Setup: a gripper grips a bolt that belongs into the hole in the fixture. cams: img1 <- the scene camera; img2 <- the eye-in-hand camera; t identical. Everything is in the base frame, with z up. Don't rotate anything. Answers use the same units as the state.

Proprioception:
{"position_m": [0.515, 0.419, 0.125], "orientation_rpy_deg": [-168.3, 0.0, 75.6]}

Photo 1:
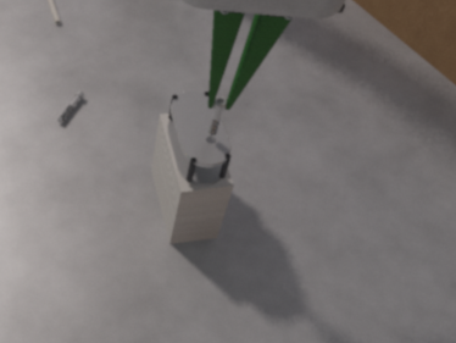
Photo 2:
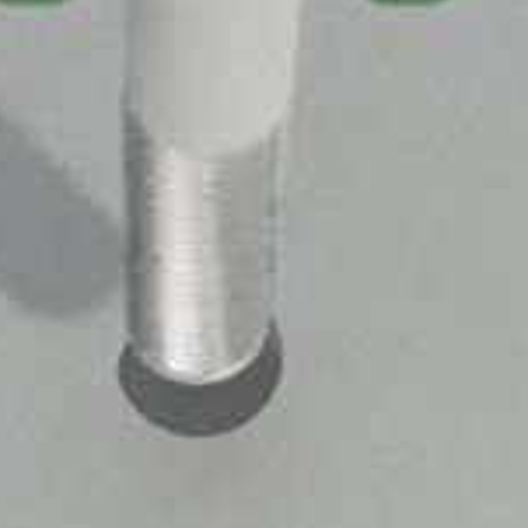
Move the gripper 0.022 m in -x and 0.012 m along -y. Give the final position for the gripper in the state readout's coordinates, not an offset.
[0.493, 0.407, 0.125]
